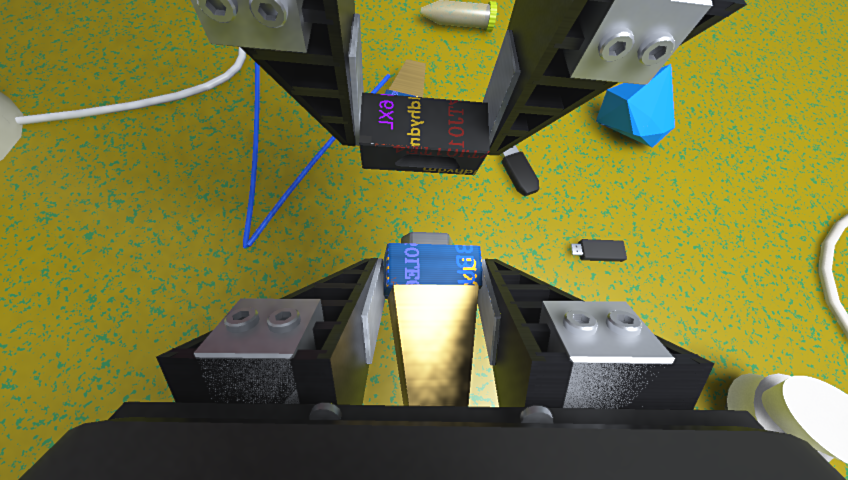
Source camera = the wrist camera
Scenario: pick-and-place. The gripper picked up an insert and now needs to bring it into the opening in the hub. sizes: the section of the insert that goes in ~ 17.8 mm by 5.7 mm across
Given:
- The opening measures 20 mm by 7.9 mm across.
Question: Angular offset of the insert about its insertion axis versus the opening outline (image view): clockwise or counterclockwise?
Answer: clockwise

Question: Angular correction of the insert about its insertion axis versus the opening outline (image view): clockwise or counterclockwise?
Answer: counterclockwise

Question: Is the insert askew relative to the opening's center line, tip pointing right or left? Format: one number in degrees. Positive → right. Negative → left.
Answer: -2

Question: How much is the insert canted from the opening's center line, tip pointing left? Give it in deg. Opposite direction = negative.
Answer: 2

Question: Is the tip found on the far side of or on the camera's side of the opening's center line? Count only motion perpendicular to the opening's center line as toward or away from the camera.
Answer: Far side

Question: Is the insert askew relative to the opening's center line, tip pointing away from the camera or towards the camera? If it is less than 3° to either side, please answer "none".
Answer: Away
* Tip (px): [428, 235]
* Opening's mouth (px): [428, 162]
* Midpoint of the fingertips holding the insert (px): [431, 279]
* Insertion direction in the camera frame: [0.01, -0.97, 0.24]
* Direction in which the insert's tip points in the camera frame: [-0.03, -0.94, 0.35]
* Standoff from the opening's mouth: 18 mm
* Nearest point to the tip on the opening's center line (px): [428, 220]
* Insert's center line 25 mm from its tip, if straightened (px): [427, 311]
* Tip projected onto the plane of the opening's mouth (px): [428, 184]
